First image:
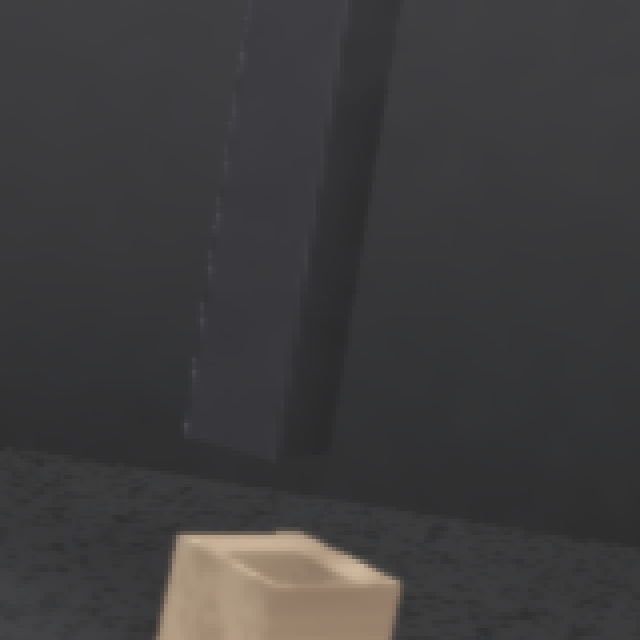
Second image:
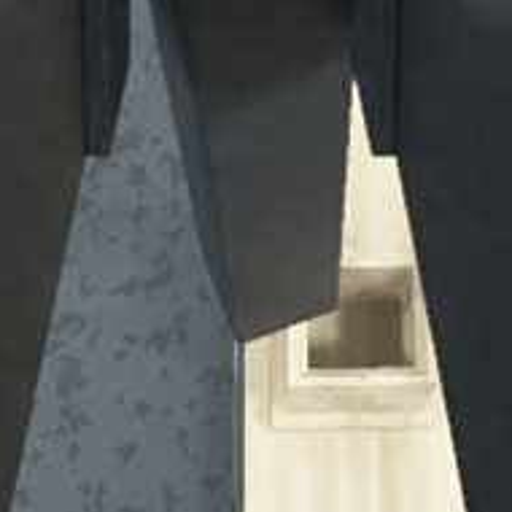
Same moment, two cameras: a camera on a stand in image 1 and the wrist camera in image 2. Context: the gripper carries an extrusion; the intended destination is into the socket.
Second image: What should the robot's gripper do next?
Tilt the extrusion's rear end 2° right, pivoting on its tip. Roll it 20° clockwise, as seen from its rear end. Shift the extrusion 13.6 mm right. Then slide it straight in.

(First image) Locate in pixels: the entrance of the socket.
(289, 559)

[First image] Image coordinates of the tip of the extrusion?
(256, 443)

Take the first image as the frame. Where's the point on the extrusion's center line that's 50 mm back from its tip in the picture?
(315, 70)

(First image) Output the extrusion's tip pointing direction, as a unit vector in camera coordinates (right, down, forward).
[-0.16, 0.98, 0.13]

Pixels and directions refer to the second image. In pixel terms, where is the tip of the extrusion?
(269, 279)

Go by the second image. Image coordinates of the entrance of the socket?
(361, 314)

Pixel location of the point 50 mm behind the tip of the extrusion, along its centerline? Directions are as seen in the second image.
(259, 157)

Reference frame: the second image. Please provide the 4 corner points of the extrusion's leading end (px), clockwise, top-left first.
(200, 249), (301, 213), (340, 308), (237, 346)

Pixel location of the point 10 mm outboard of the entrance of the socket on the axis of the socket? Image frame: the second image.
(367, 296)

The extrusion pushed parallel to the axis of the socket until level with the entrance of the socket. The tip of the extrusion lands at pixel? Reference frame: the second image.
(268, 301)

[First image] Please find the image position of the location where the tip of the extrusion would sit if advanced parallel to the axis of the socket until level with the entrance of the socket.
(240, 527)

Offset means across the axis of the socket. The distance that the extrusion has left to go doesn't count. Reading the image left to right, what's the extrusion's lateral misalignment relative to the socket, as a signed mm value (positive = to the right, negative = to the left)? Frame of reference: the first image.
-7.2 mm

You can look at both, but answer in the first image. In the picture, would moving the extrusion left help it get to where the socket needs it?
No

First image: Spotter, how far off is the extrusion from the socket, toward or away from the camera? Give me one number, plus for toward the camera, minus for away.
-11.6 mm

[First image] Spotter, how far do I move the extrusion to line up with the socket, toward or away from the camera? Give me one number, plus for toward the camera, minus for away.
+11.6 mm

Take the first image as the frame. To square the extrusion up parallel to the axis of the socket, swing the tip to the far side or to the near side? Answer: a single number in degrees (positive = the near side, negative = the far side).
-1
